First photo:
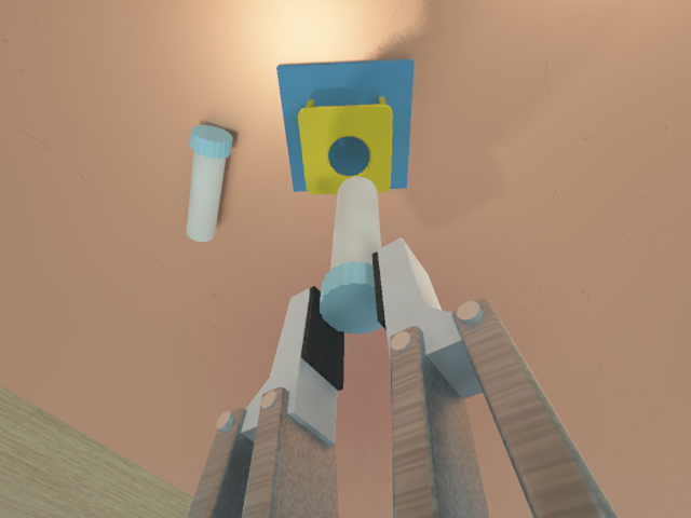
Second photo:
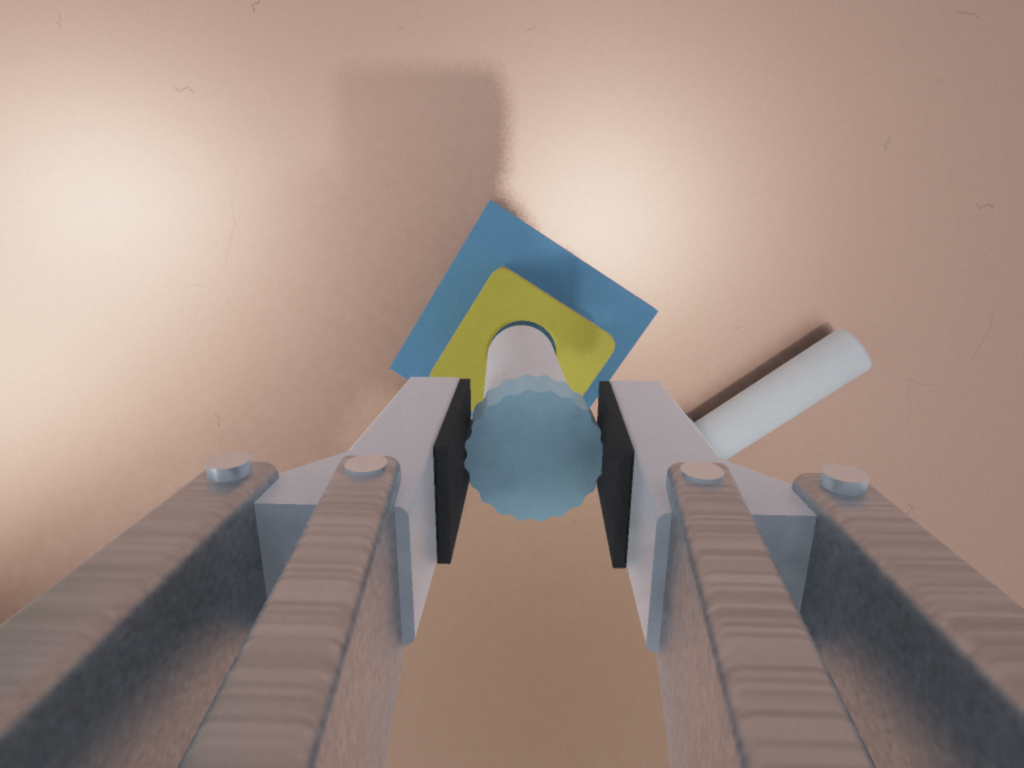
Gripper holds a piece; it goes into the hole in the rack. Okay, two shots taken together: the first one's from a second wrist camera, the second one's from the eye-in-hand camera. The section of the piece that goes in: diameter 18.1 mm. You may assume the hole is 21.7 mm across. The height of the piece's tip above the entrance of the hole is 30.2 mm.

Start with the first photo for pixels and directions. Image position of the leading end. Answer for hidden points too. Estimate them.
(357, 193)
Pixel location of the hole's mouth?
(349, 158)
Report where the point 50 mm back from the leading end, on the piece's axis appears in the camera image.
(356, 263)
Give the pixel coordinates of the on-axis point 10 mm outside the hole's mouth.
(348, 165)
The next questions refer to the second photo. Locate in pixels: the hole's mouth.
(522, 354)
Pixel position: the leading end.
(520, 357)
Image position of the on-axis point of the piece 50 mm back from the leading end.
(528, 414)
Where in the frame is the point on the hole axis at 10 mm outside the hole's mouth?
(522, 362)
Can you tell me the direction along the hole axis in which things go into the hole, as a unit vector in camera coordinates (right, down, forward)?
[0.01, -0.29, 0.96]
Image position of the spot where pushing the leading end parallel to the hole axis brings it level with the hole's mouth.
(521, 333)
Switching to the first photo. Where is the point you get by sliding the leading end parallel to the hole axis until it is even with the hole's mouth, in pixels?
(357, 167)
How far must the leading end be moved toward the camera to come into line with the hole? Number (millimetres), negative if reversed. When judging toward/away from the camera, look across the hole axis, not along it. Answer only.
5
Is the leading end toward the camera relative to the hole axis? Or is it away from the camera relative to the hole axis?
away
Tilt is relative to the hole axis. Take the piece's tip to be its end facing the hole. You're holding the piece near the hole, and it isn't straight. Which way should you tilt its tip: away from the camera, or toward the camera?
away
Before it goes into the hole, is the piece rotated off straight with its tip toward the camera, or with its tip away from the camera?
It's rotated with its tip toward the camera.
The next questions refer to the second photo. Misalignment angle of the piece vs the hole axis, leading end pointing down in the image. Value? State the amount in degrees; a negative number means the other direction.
2
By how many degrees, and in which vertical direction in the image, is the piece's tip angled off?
2° down
